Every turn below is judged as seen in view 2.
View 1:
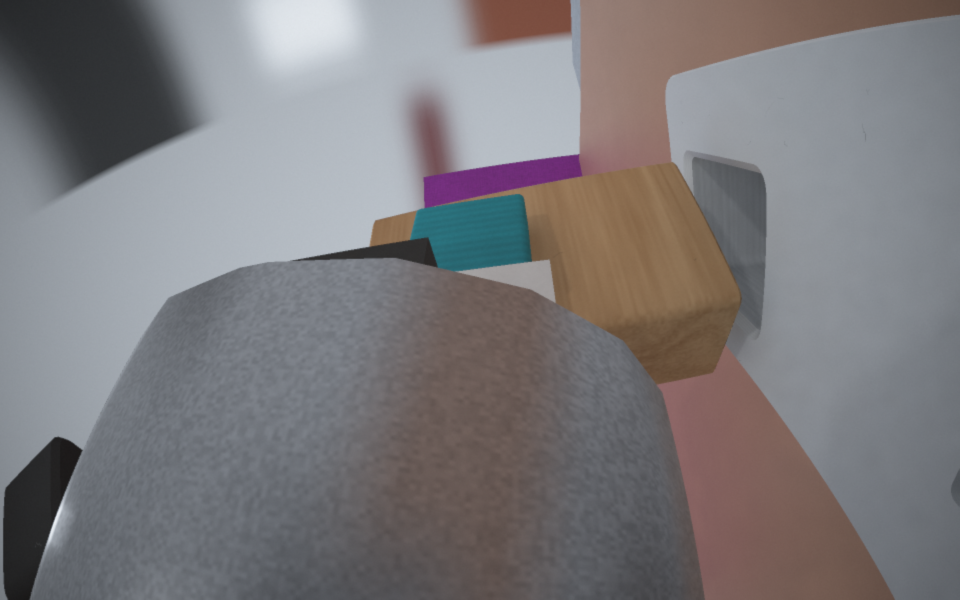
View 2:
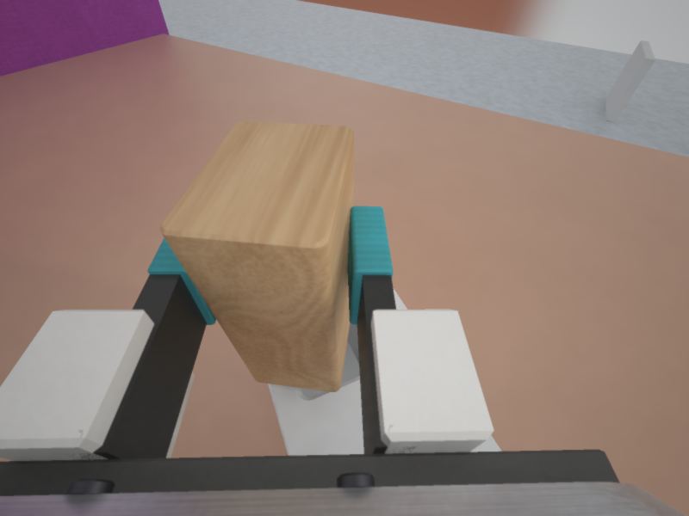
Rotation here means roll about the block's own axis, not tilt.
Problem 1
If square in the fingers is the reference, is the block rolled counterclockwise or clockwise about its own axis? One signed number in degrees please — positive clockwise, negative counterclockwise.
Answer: 9
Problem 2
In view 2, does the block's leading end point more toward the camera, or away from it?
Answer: Away
